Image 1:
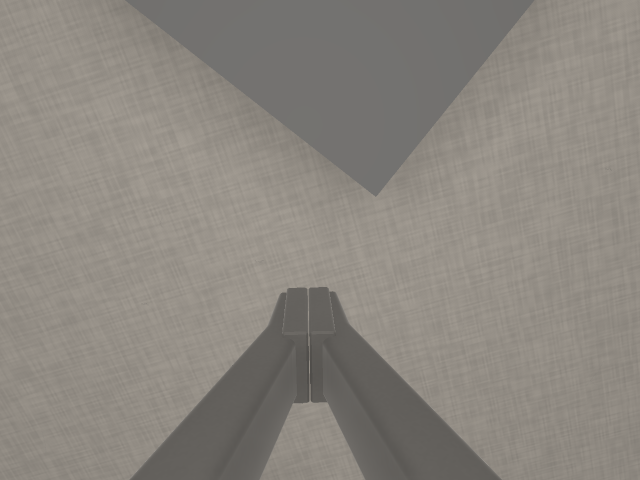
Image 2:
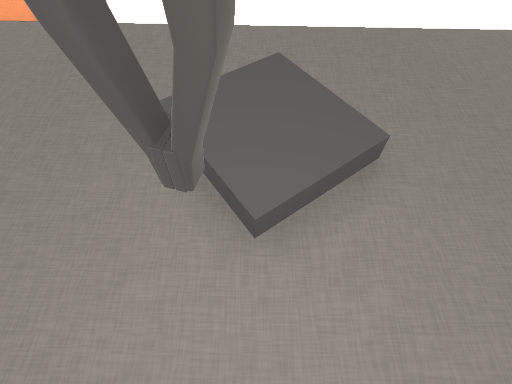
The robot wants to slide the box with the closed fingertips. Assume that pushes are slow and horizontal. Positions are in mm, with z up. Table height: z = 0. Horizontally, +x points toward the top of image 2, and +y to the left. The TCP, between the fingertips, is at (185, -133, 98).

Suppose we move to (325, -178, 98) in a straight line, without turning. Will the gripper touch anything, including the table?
No
